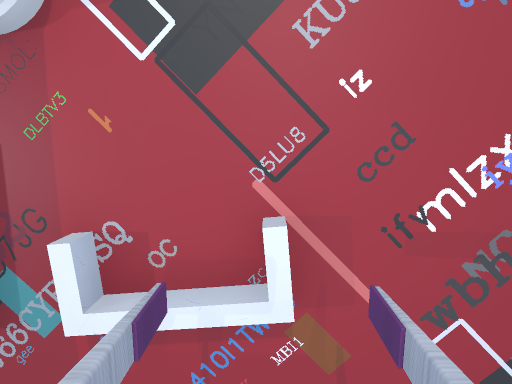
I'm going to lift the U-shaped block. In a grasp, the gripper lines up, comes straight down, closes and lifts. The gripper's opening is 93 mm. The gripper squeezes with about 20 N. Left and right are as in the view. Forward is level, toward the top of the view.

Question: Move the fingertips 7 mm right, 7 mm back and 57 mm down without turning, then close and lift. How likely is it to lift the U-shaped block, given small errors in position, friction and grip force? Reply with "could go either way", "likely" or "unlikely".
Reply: could go either way

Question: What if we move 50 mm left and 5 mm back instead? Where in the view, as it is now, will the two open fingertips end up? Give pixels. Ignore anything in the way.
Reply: [62, 304] and [258, 308]

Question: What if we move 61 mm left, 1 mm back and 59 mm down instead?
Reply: [104, 252] and [245, 254]
